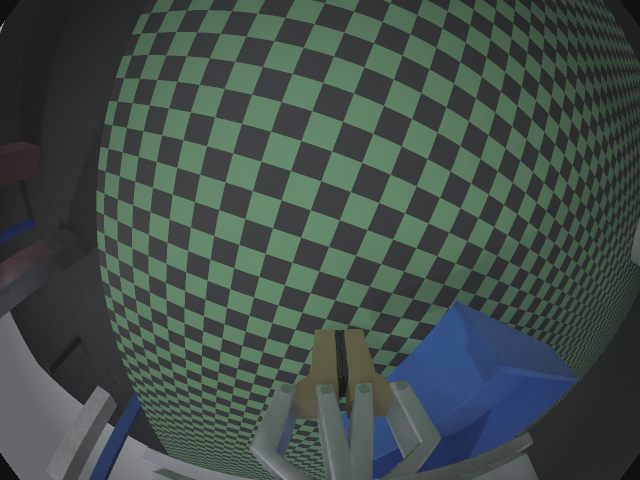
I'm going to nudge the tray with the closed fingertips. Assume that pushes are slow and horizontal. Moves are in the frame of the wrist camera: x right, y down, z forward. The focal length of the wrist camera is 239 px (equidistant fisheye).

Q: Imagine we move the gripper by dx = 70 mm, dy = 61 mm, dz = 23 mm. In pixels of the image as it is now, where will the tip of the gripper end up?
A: [427, 392]

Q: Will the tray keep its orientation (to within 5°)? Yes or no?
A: Yes
